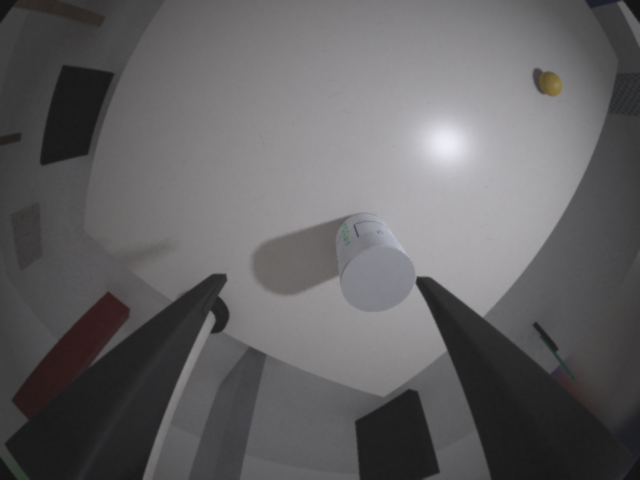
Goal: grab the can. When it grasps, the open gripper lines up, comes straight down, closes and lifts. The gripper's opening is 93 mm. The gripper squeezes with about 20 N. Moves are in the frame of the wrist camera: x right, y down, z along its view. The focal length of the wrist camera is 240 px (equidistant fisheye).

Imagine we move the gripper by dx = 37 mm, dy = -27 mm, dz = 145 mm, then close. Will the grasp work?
No.
